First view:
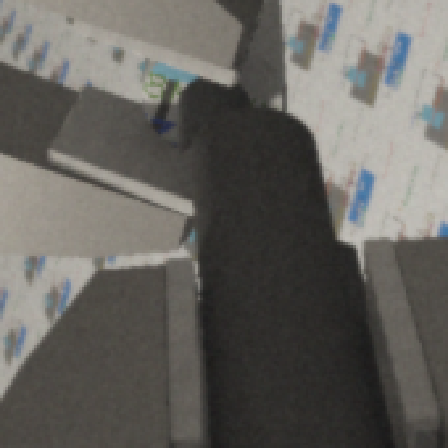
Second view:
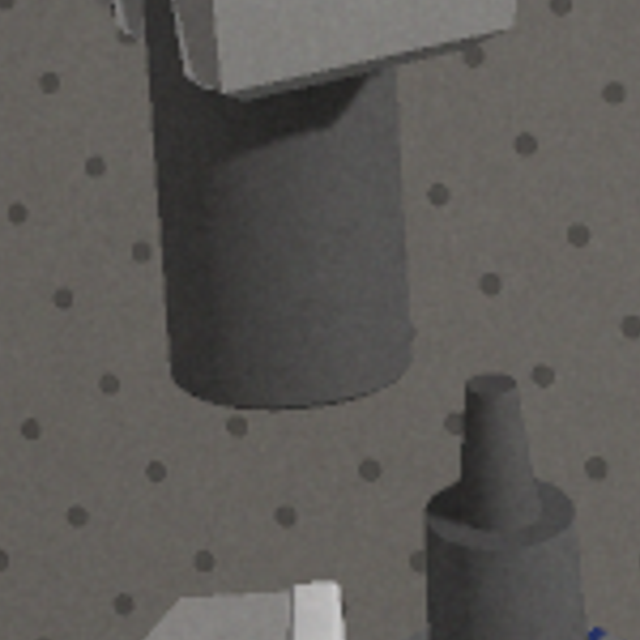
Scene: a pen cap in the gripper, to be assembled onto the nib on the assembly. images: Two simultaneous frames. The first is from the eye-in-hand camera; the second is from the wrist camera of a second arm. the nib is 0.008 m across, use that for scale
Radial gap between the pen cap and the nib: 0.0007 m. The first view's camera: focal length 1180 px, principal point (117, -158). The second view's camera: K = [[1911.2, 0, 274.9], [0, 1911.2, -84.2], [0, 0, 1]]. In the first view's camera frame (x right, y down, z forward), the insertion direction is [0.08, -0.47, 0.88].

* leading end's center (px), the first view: (253, 152)
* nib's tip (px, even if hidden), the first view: (212, 217)
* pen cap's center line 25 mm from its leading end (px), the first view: (287, 396)
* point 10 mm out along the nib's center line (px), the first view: (211, 301)
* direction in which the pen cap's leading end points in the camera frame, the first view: [0.00, -0.49, 0.87]
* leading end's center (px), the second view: (292, 368)
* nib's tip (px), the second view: (490, 383)
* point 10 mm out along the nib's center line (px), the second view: (477, 183)
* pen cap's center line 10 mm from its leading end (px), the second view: (278, 167)
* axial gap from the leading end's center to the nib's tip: 1 mm
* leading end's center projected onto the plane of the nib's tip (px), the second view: (293, 379)
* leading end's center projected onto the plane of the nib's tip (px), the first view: (253, 148)

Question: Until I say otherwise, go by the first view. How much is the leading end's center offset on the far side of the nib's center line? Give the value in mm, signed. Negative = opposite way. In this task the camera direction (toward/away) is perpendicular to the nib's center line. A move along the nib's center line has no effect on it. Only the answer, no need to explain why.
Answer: -9

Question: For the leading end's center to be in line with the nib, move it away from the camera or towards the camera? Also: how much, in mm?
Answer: away, 9 mm

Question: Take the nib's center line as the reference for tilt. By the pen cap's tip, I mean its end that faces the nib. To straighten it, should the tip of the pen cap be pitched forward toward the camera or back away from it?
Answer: The tip should be pitched back away from the camera.

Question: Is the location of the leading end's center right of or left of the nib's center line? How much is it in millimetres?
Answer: right, 4 mm

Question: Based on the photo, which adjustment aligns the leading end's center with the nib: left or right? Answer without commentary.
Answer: left

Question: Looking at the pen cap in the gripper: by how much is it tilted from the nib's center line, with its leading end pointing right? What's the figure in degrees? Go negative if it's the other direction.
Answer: -5

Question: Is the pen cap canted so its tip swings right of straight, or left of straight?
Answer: Left
